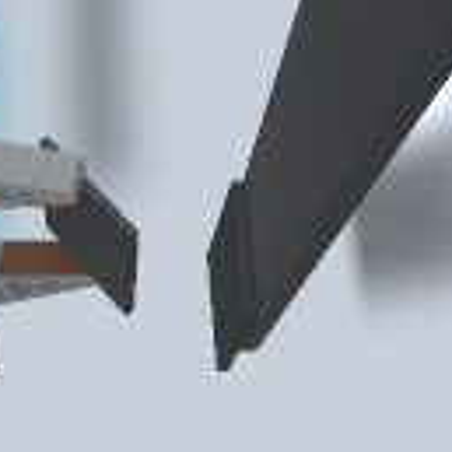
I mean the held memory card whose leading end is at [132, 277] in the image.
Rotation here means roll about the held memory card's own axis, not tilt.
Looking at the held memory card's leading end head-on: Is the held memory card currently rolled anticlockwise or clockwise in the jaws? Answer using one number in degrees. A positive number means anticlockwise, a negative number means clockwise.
-16.3
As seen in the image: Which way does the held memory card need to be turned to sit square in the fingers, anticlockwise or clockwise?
Anticlockwise
